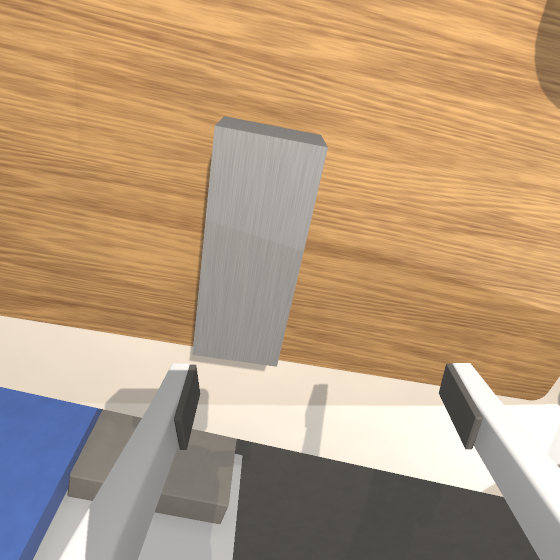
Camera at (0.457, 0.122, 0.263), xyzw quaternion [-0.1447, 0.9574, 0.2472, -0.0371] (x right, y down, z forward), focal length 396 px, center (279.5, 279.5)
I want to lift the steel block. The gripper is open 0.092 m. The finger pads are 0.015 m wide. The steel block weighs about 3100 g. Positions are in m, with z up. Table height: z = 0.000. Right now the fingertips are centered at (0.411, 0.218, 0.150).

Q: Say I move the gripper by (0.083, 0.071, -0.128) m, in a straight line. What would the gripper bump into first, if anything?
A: The steel block

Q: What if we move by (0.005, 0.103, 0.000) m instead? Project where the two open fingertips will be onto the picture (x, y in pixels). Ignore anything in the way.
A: (148, 525) and (333, 525)

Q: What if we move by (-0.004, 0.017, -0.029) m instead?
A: (211, 363) and (410, 363)

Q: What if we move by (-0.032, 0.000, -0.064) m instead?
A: (279, 307) and (452, 306)

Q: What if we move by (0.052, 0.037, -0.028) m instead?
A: (84, 368) and (281, 368)
